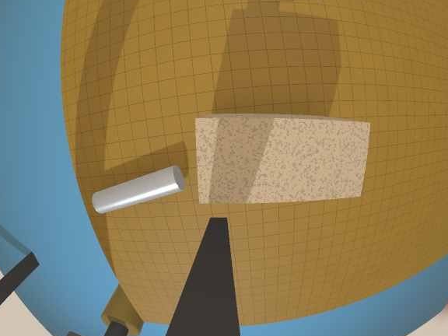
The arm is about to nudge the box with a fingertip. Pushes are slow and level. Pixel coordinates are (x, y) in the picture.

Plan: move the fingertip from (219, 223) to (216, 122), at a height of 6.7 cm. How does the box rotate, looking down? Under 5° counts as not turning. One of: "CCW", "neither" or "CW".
CW
